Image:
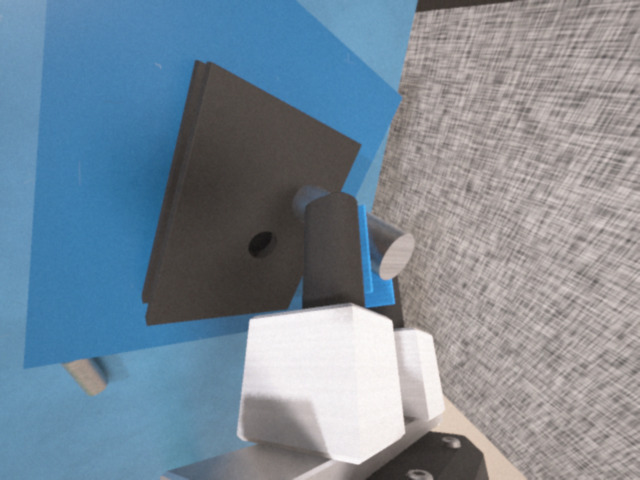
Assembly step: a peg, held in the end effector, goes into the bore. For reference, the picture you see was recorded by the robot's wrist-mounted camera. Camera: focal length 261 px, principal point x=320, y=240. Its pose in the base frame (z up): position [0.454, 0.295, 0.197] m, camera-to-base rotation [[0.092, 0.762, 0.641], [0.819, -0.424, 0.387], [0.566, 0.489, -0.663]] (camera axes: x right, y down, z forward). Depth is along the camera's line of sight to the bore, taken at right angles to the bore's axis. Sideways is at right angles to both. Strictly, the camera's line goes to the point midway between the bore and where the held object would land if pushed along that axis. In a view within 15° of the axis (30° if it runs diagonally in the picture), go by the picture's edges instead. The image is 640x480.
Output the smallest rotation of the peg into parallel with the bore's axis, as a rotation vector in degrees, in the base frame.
[3, 1, 0]

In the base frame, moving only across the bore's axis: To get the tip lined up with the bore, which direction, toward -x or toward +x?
+x

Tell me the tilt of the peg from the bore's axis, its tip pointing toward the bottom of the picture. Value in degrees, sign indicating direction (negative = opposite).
+3

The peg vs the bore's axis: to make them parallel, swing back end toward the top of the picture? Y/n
No

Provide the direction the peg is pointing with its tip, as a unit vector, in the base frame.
[0.02, -0.06, -1.00]

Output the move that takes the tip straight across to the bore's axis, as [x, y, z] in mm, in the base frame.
[33.5, -20.3, 0.0]

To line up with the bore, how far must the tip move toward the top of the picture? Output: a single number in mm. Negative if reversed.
-33

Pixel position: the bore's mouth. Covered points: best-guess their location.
x=263, y=245

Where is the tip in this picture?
x=308, y=202

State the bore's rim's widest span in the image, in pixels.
32

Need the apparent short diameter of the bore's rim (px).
24

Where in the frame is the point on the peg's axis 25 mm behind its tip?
x=342, y=223

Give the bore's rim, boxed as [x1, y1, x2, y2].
[248, 231, 277, 258]

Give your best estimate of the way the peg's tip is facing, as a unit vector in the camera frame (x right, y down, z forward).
[-0.61, -0.45, 0.65]

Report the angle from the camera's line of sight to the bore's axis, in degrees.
41

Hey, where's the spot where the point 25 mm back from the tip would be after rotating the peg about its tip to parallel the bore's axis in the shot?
x=339, y=226

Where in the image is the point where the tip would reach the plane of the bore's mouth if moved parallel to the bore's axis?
x=282, y=183

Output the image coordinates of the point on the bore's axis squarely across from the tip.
x=284, y=270
